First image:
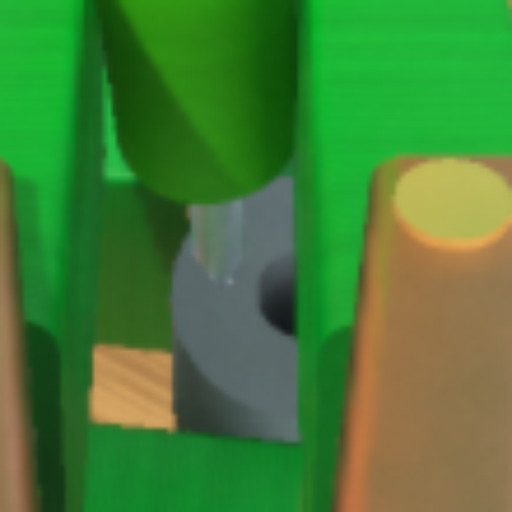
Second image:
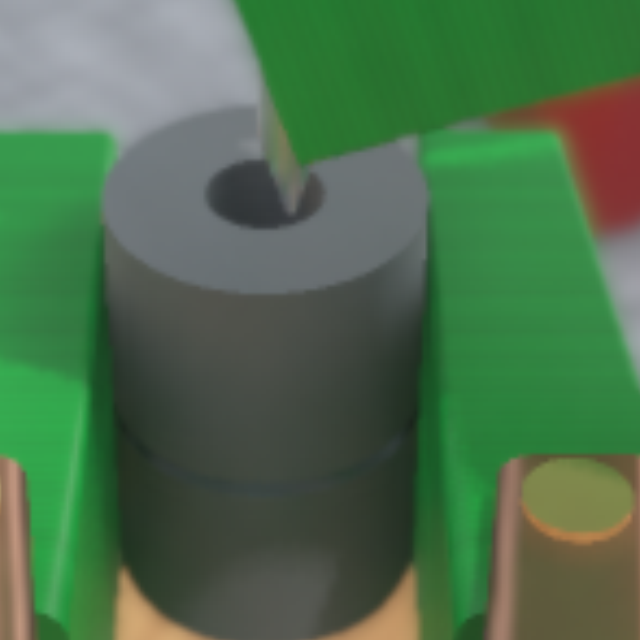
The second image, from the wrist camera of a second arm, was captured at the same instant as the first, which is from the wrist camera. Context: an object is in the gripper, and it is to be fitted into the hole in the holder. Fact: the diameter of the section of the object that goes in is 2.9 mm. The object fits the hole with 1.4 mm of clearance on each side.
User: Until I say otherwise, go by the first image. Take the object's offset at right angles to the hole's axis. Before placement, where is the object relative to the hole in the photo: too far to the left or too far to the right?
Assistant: It's too far to the left.

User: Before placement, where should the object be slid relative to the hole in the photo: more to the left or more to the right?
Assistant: It should be slid more to the right.

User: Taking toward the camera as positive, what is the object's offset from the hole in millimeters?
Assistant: 1.0 mm

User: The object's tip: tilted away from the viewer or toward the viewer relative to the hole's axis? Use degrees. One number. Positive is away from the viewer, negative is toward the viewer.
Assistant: -1

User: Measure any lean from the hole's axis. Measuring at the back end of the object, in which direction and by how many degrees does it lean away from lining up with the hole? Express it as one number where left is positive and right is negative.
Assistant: +3°

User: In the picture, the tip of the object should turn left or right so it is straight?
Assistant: left

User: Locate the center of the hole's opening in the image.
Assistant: (306, 293)

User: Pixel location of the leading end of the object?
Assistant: (222, 285)

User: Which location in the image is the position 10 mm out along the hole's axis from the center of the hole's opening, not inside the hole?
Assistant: (311, 207)

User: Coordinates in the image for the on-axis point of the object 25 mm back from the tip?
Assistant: (200, 39)

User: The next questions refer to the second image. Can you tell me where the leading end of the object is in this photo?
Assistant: (291, 211)

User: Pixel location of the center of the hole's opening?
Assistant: (265, 193)

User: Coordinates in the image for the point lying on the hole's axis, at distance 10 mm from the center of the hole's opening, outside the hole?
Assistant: (264, 16)

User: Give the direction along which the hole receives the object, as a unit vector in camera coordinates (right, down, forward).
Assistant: [0.00, 0.82, 0.57]

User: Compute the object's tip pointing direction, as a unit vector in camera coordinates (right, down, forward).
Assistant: [0.01, 0.79, 0.61]

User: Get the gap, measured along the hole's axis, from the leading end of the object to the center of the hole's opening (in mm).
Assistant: 2.4 mm

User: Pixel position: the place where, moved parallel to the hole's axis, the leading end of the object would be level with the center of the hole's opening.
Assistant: (291, 253)

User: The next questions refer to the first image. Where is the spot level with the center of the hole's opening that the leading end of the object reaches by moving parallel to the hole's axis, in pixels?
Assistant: (222, 305)
